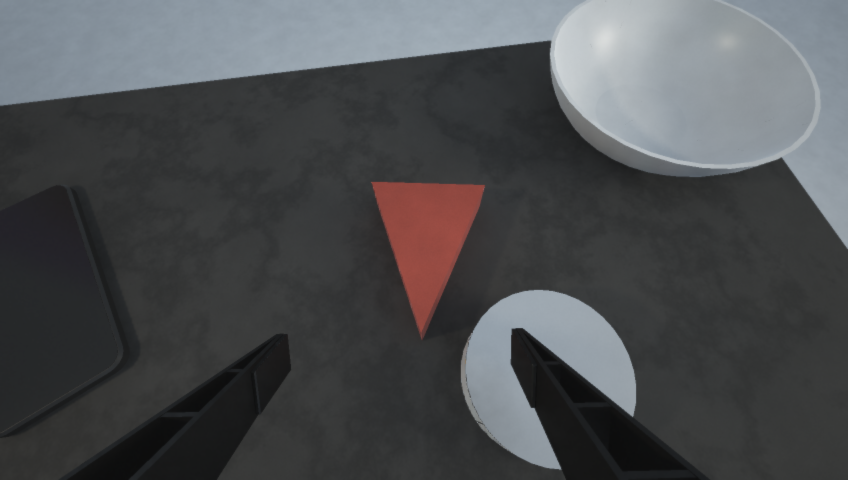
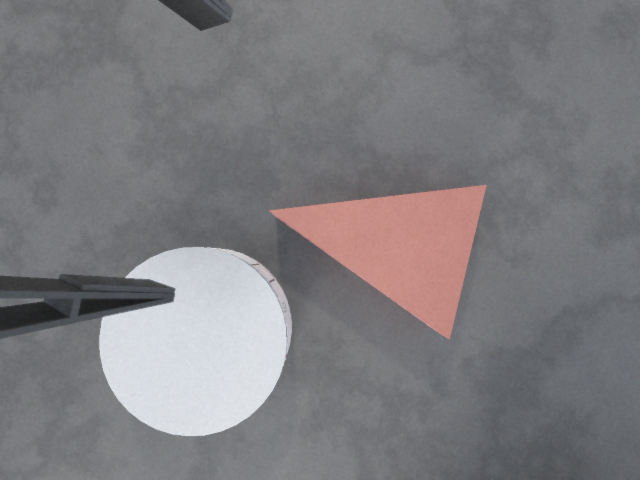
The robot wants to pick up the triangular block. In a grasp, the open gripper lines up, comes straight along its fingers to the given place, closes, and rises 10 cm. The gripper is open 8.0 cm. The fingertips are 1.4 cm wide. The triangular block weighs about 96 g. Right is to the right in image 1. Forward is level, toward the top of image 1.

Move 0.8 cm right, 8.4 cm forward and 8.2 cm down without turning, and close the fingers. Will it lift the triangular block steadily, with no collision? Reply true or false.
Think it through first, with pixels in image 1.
Open fingertips: [365, 237] and [484, 234]
Their height above the table: 1.2 cm
Way in: clear.
The fingers overlap it by 2.5 cm from their tips.
Width at the pads: 5.5 cm
Once gripped, the pads press on it about 20° from head-on.
Weight: about 96 g
Center of mass: [426, 236]
The pads can hold that.
Answer: true

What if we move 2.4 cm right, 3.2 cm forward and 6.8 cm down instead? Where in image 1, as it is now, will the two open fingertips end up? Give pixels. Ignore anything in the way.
[382, 309] and [521, 306]

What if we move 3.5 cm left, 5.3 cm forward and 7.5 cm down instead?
[290, 277] and [419, 274]

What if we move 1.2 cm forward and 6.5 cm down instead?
[336, 343] and [483, 339]

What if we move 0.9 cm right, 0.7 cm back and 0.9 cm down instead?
[318, 372] and [530, 367]
